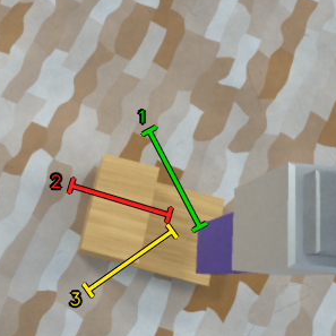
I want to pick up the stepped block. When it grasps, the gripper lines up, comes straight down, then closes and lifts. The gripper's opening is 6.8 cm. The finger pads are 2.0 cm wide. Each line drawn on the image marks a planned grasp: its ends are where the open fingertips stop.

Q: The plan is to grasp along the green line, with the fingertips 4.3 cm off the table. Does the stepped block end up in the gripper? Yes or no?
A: No
